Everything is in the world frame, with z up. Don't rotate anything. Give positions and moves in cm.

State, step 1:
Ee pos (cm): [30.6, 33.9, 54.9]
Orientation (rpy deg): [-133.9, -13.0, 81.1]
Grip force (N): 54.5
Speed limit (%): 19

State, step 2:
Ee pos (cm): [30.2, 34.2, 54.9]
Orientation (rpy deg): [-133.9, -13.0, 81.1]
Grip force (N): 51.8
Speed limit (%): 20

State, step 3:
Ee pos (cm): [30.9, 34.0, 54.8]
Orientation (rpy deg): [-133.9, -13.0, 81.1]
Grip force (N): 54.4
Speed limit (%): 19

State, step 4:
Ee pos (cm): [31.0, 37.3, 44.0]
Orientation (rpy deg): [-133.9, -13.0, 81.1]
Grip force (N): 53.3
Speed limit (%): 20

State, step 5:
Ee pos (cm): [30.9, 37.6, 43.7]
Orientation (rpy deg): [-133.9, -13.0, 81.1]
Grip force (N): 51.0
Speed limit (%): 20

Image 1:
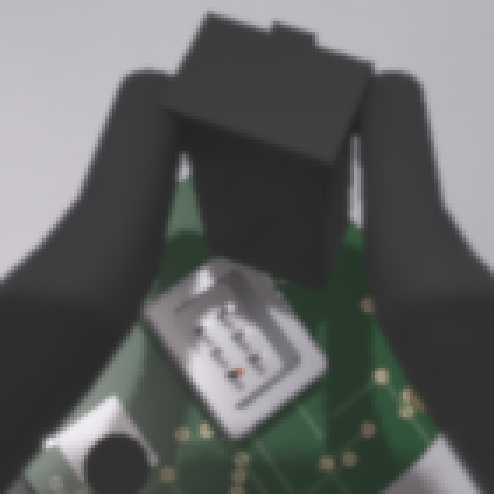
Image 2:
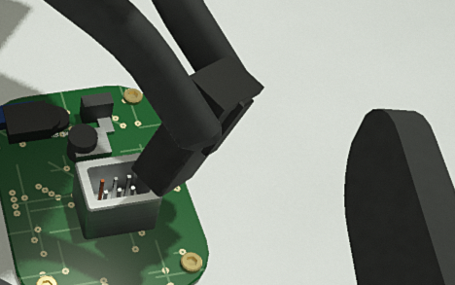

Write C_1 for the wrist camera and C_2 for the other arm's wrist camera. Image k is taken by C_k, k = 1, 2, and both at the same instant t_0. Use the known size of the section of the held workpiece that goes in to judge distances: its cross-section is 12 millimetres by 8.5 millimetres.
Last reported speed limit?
20%

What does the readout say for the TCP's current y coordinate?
37.6
